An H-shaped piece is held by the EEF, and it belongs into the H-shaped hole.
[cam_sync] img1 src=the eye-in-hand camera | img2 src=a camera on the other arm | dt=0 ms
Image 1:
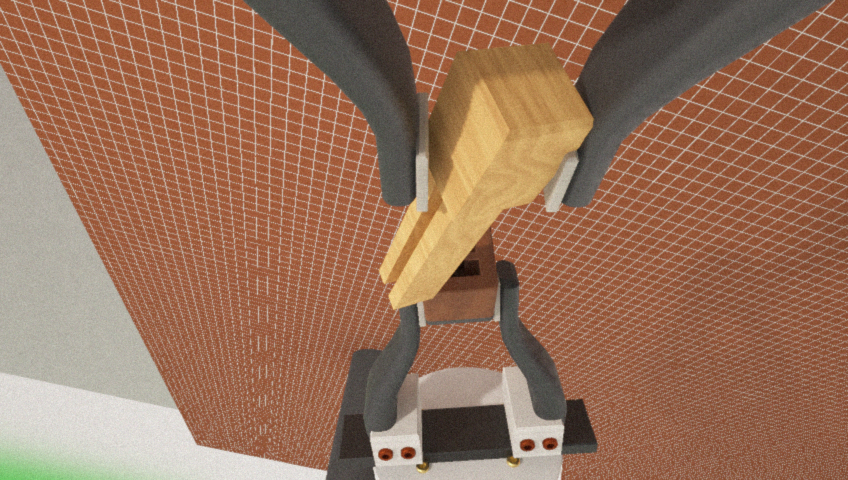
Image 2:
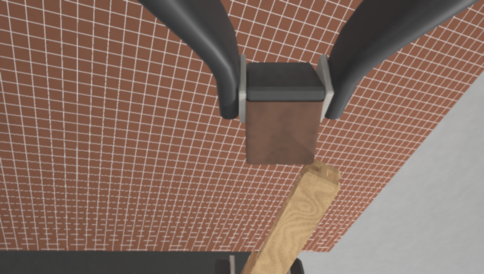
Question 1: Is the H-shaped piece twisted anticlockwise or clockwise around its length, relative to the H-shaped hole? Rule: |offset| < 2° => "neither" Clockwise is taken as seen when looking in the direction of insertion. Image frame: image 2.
anticlockwise
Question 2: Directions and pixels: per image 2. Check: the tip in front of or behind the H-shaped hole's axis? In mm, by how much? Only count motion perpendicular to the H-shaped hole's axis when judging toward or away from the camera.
5.6 mm in front
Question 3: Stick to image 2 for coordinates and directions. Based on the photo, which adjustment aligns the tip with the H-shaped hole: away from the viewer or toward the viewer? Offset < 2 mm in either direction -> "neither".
away
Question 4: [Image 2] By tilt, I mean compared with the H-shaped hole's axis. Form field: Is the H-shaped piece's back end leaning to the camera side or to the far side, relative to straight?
The back end leans 7.1° to the camera side.
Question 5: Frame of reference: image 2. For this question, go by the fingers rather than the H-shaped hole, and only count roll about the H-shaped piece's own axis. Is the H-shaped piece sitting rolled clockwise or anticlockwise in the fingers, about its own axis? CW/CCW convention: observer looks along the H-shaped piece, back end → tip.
anticlockwise
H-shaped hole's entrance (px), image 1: (456, 256)
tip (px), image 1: (405, 285)
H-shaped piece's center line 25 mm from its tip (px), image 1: (430, 245)
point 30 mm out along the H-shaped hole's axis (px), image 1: (456, 197)
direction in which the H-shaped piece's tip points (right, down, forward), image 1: [-0.26, 0.44, 0.86]
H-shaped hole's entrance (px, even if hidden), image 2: (276, 145)
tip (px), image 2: (324, 170)
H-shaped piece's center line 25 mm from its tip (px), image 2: (293, 224)
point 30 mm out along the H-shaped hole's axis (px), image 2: (272, 208)
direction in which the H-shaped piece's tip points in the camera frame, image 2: [0.31, -0.82, -0.48]
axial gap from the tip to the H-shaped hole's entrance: 3.4 mm
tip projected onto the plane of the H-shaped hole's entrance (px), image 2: (325, 162)
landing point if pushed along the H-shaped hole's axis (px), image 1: (406, 290)
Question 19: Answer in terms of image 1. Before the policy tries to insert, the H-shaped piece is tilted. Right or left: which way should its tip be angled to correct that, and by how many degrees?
Right, 18.2 degrees
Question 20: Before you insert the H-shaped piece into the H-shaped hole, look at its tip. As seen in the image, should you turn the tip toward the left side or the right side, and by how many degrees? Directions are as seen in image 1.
The right side, 18.2 degrees
